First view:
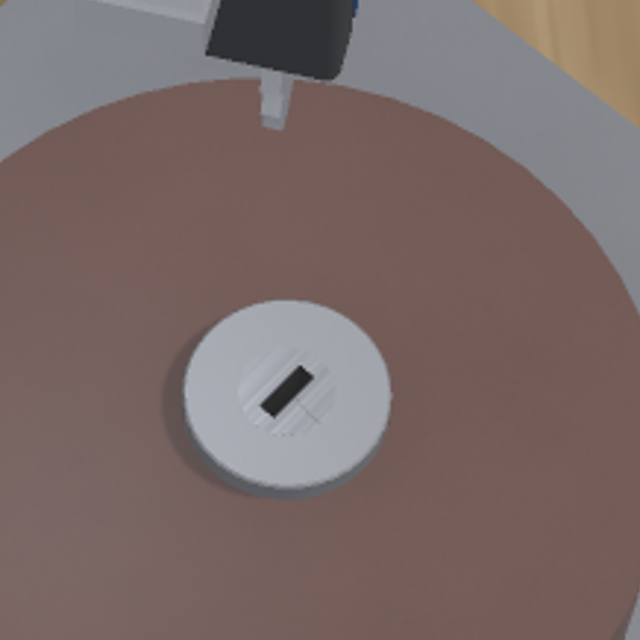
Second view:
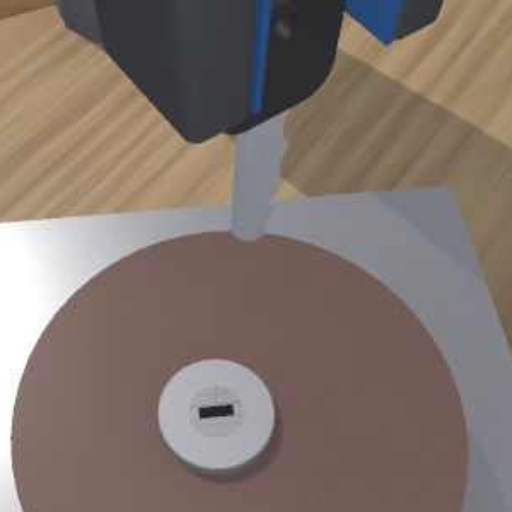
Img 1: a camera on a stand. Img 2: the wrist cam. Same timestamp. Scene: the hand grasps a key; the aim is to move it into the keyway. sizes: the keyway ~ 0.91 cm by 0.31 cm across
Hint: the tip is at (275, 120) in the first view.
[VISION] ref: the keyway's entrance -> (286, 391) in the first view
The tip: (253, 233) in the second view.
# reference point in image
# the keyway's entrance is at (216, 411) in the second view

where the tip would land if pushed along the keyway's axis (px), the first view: (262, 407)
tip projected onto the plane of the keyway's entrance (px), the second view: (232, 413)
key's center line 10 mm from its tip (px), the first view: (276, 77)
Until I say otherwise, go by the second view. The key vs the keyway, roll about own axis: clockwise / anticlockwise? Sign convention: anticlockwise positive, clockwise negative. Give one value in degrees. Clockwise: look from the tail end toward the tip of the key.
28.3
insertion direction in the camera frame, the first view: [0.02, 0.37, 0.93]
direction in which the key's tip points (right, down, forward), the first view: [0.02, 0.37, 0.93]
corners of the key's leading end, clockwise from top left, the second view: (243, 231), (255, 224), (263, 234), (251, 241)
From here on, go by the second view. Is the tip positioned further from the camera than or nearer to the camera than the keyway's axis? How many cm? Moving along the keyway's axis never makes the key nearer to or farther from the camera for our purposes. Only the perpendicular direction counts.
0.00 cm
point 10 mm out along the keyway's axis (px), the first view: (288, 361)
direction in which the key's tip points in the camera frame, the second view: [0.01, 0.53, 0.85]
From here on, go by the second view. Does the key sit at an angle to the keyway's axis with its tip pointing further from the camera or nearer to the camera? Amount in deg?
further, 0.3°
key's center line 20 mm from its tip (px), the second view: (262, 157)
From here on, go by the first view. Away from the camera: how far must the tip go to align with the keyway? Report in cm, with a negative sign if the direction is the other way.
0.27
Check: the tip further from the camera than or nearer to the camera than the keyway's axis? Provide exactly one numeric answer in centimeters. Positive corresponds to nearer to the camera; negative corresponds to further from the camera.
0.27
